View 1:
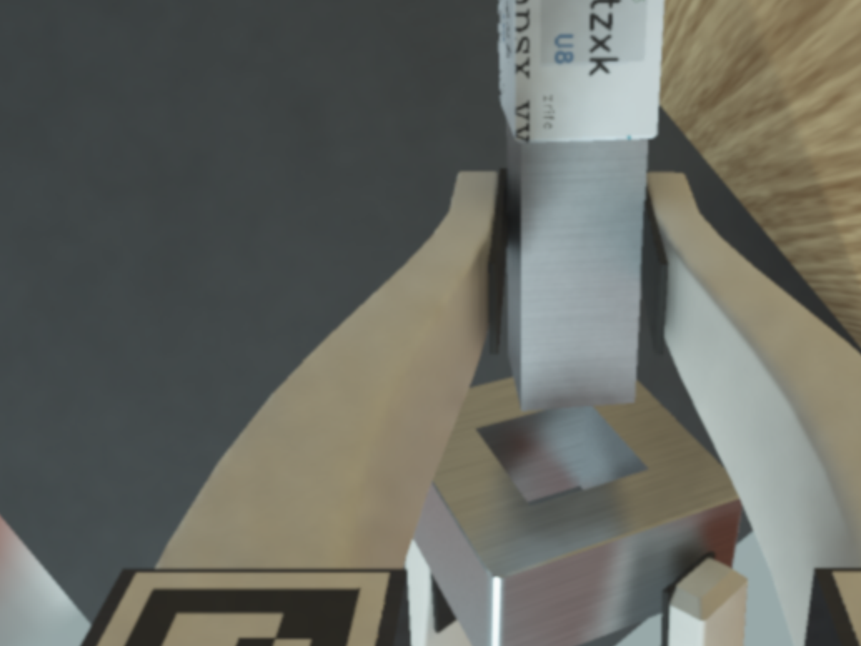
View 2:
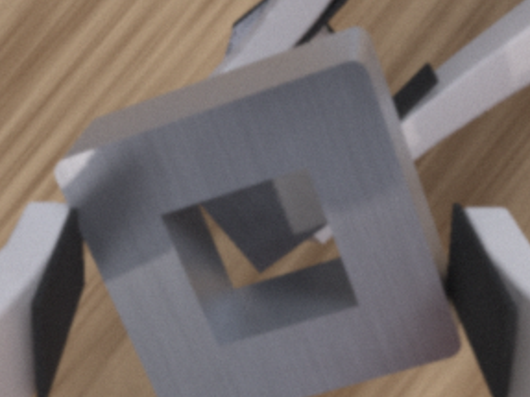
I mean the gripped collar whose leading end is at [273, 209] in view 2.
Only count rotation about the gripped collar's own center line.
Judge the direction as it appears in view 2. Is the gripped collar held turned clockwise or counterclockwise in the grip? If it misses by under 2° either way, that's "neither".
Counterclockwise
